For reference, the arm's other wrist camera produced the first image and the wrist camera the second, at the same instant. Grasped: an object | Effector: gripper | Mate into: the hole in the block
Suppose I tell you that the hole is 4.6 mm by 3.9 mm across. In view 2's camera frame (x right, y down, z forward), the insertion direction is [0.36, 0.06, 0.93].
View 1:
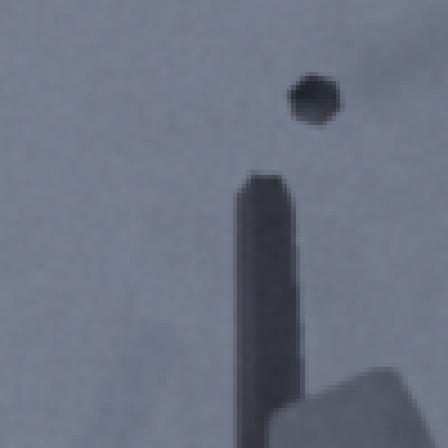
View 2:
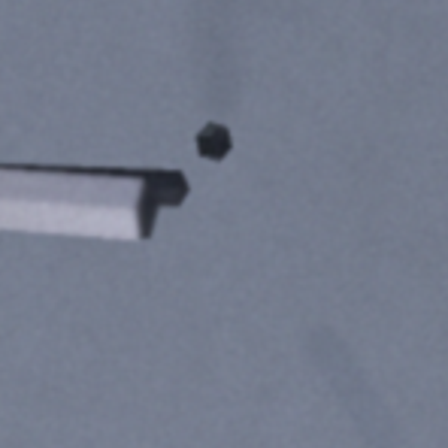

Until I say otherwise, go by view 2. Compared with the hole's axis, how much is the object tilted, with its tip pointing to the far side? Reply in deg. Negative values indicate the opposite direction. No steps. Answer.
0
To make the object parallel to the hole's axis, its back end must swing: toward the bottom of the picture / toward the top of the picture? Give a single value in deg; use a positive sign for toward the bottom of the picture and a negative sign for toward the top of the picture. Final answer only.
2
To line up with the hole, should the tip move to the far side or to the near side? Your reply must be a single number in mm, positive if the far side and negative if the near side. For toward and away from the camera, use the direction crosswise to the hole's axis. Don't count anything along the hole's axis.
0.5
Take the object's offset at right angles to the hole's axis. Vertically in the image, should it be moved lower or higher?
Higher
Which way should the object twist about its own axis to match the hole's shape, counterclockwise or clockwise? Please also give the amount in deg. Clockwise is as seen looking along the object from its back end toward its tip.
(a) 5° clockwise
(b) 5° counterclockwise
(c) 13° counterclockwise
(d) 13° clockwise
d
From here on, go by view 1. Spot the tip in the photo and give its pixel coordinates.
(264, 197)
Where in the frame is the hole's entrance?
(315, 100)
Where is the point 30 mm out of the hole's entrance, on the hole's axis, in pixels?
(314, 238)
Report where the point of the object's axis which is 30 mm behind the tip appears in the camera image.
(269, 356)
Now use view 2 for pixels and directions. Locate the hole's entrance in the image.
(213, 141)
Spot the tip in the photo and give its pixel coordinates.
(171, 188)
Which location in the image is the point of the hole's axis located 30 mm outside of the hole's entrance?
(103, 142)
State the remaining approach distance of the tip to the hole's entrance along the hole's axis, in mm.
14.3 mm
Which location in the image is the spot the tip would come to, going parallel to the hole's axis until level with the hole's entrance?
(219, 184)
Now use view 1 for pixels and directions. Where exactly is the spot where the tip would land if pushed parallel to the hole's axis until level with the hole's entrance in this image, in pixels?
(267, 133)
